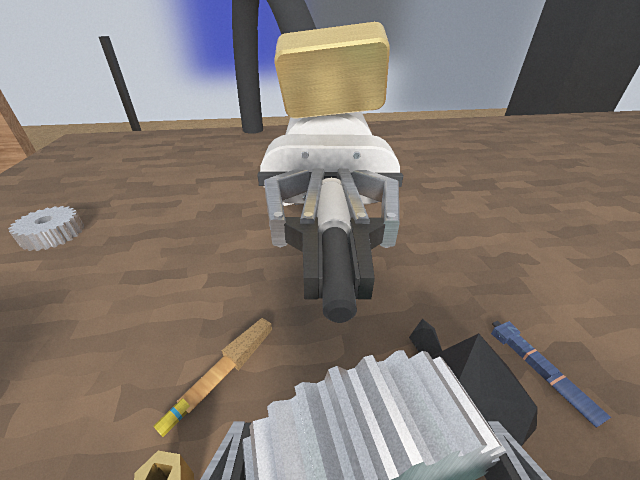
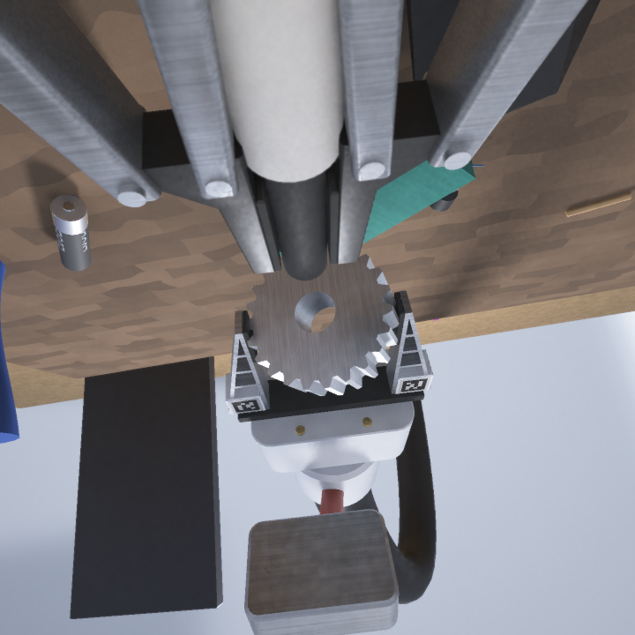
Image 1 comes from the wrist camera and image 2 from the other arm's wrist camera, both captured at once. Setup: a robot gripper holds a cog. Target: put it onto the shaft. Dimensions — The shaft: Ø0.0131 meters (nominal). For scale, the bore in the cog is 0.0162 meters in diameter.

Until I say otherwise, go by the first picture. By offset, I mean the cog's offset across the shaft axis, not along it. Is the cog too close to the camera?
Yes.
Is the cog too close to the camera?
Yes.
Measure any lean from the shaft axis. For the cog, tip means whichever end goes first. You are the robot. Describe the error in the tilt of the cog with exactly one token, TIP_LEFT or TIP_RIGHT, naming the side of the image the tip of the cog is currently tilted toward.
TIP_LEFT
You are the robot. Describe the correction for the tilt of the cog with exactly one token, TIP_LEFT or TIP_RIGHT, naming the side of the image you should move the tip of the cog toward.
TIP_RIGHT
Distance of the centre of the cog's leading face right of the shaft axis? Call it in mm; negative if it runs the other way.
+1.5
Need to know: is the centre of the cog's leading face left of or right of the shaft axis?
right
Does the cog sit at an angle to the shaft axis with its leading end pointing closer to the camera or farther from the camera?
closer
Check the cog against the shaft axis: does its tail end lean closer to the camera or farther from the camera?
farther
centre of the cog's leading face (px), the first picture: (353,418)
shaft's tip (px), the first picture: (340,315)
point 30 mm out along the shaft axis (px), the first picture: (346,396)
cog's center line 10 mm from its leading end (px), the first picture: (367,460)
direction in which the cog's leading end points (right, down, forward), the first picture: [-0.28, -0.58, 0.77]
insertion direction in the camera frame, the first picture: [0.00, -0.60, 0.80]
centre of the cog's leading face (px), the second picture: (314,311)
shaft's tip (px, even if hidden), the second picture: (305,263)
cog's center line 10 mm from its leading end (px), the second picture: (322,319)
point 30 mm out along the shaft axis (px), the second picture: (310,300)
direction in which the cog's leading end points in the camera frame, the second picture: [-0.30, -0.28, -0.91]
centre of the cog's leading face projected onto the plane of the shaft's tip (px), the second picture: (310,269)
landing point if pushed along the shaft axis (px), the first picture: (343,311)
